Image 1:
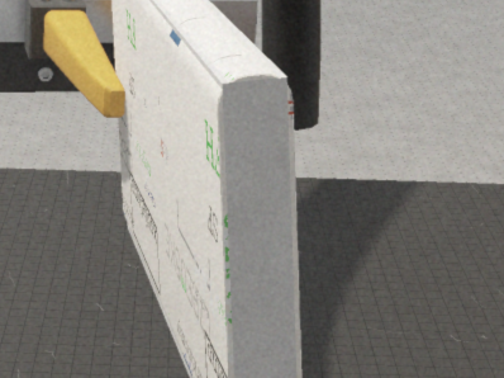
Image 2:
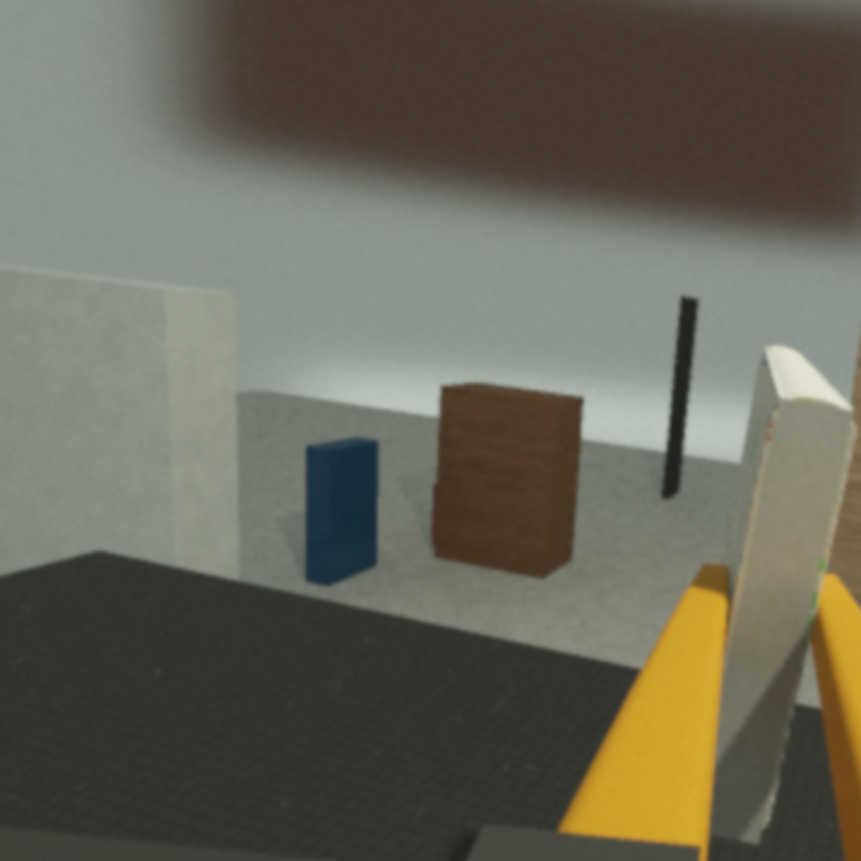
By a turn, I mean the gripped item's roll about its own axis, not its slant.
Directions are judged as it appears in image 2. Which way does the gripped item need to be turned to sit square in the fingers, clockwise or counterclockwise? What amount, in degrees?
Counterclockwise, 5 deg
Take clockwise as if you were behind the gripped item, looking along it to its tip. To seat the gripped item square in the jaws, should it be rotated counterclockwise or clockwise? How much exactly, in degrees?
Counterclockwise, 5 deg
